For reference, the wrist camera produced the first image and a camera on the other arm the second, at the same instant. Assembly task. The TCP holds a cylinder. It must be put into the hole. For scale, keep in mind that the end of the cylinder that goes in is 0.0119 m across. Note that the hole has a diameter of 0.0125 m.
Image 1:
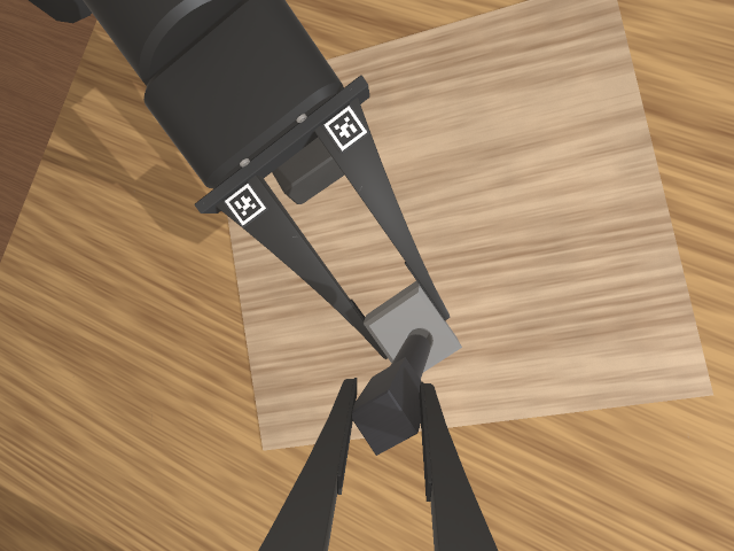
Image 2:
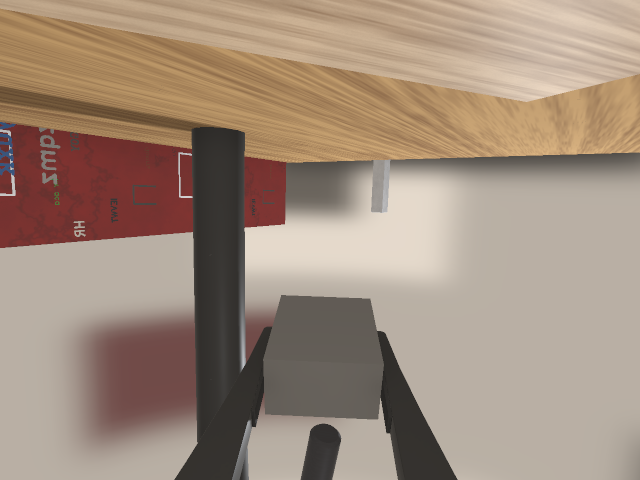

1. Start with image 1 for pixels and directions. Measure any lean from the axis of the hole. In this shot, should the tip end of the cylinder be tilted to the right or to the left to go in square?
It should be tilted to the left.

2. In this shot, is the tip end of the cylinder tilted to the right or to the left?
It's tilted to the right.

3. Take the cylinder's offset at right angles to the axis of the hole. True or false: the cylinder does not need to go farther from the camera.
False
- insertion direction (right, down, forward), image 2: [0.03, -0.94, -0.33]
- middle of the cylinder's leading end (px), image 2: (326, 432)
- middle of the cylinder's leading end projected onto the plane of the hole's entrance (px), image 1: (414, 332)
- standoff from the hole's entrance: 24 mm
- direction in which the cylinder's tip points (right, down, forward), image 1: [0.25, -0.12, 0.96]

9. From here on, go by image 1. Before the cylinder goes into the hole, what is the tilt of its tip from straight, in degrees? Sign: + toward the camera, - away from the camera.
-2°

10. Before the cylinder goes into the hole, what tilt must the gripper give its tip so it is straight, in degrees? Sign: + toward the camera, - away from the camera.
+2°
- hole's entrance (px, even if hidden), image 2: (327, 371)
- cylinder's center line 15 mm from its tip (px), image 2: (319, 465)
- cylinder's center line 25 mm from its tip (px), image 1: (408, 365)
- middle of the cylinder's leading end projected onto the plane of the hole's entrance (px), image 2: (328, 381)
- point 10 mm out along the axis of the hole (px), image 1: (420, 346)
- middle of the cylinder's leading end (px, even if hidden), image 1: (417, 346)
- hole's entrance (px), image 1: (419, 340)

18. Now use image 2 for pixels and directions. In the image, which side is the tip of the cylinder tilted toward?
Right

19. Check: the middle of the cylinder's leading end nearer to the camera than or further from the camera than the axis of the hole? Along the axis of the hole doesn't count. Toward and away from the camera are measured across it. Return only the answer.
nearer

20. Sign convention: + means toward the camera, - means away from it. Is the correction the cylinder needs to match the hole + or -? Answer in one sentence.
The correction is -.
